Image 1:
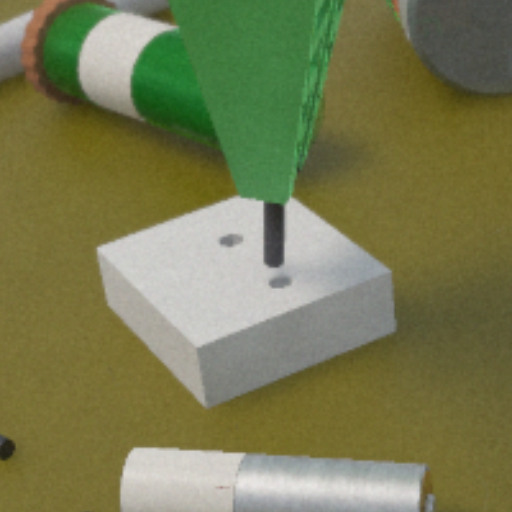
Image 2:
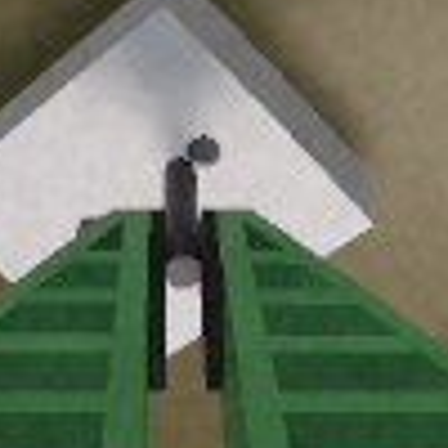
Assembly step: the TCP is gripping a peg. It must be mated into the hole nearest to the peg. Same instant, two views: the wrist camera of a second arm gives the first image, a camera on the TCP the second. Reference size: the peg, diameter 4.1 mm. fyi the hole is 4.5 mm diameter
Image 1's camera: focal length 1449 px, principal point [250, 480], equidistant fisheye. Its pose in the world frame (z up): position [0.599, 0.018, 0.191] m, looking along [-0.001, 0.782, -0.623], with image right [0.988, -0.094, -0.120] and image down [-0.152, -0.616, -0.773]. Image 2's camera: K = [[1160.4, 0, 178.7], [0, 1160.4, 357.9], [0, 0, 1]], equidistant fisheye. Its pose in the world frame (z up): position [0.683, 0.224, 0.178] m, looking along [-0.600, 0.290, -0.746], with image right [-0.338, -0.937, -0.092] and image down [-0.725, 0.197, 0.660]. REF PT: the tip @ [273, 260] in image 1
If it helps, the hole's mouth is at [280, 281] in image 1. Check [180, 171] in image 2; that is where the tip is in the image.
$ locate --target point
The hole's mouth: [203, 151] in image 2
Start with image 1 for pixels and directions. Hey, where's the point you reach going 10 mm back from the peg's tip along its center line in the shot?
[274, 219]
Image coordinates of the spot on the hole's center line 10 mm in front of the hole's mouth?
[274, 236]
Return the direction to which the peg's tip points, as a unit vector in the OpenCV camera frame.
[-0.01, 0.68, 0.73]
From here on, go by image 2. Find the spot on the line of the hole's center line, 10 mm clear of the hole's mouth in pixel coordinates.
[197, 192]
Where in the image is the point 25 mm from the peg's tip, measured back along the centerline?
[183, 260]
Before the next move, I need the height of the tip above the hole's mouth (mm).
2.8 mm
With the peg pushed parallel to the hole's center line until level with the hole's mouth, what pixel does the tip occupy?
[182, 160]
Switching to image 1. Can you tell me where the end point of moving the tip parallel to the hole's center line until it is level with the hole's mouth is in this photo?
[275, 273]
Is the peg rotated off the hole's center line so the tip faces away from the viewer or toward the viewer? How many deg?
away, 8 deg
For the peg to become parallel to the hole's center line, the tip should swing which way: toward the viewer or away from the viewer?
toward
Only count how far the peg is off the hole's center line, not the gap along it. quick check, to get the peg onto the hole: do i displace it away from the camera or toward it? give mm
toward the camera, 3.3 mm
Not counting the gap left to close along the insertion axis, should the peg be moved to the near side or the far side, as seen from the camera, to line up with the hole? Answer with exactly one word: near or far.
near
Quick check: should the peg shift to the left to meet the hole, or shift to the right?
It should shift to the right.
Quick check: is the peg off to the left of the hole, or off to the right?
It's off to the left.
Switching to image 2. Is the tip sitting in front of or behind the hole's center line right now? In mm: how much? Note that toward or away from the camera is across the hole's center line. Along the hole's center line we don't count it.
behind, 2.0 mm
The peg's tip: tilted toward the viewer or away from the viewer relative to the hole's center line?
away
